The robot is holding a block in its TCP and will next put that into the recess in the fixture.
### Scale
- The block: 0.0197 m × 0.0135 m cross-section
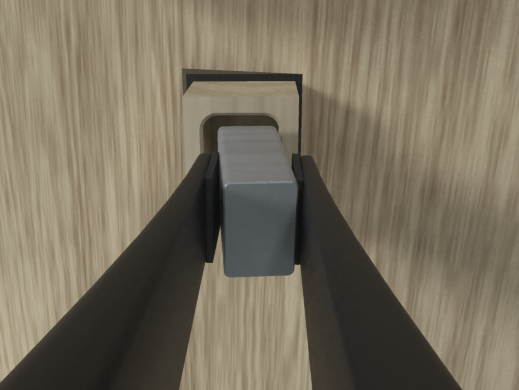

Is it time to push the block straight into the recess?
No. Tilt the block's rear end 7° to the left and 3° nearer to the camera, pivoting on its tip. Then push it straight in.
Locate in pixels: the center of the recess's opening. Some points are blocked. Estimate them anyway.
(241, 165)
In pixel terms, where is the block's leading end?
(246, 166)
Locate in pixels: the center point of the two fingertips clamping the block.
(255, 191)
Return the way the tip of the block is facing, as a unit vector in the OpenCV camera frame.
[-0.09, -0.40, 0.91]
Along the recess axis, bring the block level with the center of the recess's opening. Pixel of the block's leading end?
(247, 162)
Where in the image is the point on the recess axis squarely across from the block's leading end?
(240, 169)
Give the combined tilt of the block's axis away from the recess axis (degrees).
7°
